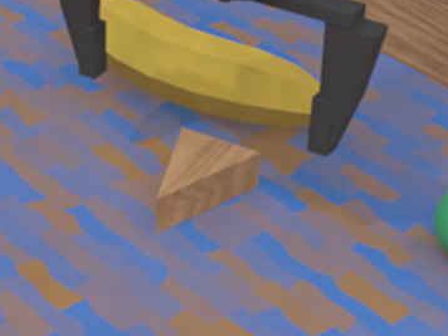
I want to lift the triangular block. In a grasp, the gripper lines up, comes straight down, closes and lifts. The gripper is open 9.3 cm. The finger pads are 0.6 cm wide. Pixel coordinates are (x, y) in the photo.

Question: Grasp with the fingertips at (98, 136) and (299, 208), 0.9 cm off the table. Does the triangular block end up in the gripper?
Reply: Yes.
